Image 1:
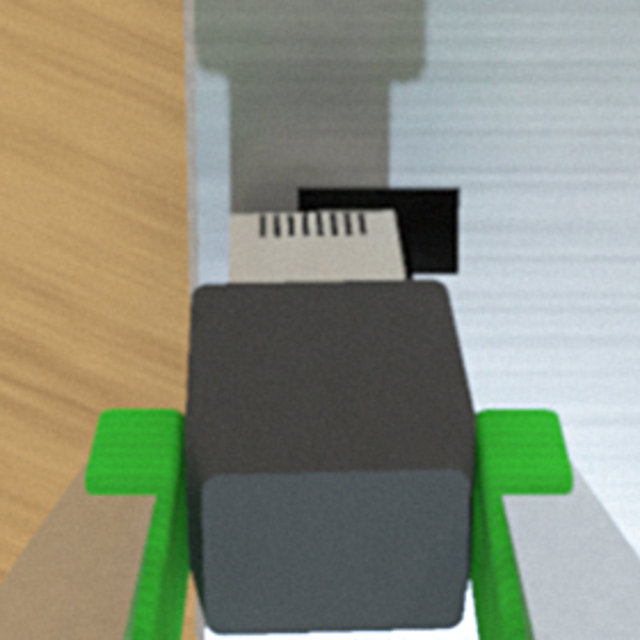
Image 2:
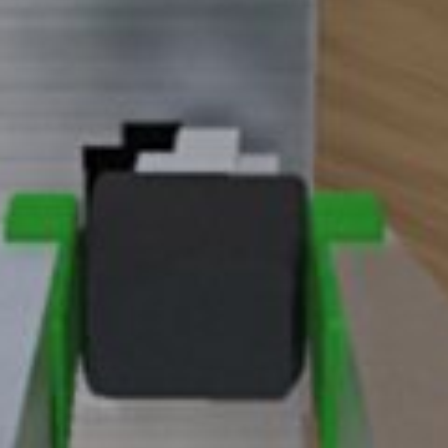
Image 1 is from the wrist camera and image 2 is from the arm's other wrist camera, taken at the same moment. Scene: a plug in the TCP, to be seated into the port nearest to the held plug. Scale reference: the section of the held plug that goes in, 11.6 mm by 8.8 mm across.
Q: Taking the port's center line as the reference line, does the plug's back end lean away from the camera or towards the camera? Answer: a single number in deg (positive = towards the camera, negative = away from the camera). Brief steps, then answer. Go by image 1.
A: If it were straight, the plug would be seen about 21° from end-on
It's seen about 27° from end-on
Its back end leans 27 - 21 = 6° away from the camera, so its tip points towards the camera
Answer: -6
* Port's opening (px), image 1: [378, 231]
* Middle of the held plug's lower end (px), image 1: [311, 253]
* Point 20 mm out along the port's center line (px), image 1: [386, 345]
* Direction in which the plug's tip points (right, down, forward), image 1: [-0.05, -0.33, 0.94]
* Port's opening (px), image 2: [152, 182]
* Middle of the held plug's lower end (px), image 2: [209, 190]
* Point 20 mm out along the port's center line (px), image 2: [147, 273]
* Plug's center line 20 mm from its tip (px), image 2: [198, 261]
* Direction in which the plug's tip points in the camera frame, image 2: [0.05, -0.31, 0.95]
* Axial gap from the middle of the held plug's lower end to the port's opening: 3.2 mm
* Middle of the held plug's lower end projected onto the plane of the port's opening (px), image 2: [208, 177]
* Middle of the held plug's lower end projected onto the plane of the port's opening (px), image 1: [311, 237]
